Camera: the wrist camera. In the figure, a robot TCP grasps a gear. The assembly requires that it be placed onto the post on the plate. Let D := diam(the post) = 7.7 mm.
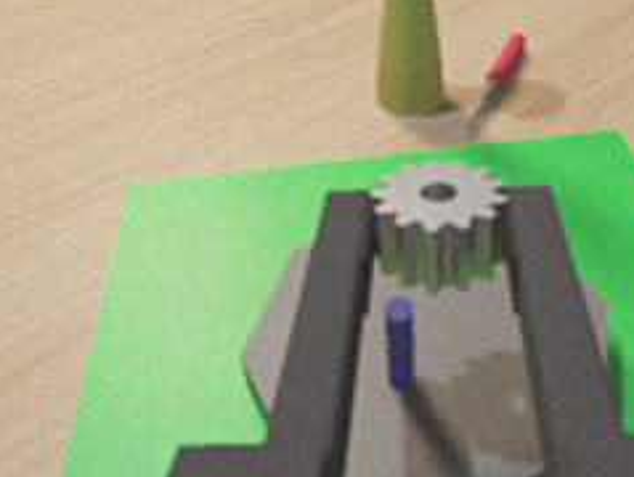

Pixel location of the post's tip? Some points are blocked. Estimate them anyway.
(398, 308)
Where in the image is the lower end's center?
(440, 253)
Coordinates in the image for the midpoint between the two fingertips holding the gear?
(438, 215)
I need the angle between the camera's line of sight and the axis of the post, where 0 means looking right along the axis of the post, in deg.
40°
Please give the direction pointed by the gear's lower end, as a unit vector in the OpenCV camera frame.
[0.03, 0.89, 0.45]
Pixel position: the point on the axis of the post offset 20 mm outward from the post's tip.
(397, 253)
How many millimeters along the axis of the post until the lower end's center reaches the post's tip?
17.2 mm
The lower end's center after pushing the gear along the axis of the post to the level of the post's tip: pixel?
(439, 300)
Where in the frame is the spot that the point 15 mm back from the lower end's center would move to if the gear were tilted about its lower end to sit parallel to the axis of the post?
(441, 208)
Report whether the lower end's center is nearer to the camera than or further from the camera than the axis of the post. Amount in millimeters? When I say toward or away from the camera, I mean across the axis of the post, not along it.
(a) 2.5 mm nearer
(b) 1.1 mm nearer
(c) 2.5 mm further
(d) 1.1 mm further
c
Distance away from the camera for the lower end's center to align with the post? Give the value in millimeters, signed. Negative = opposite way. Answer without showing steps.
-2.5
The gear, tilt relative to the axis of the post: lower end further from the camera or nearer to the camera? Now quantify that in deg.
Nearer, 10°
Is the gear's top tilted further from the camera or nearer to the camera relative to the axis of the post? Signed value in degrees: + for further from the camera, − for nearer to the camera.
10
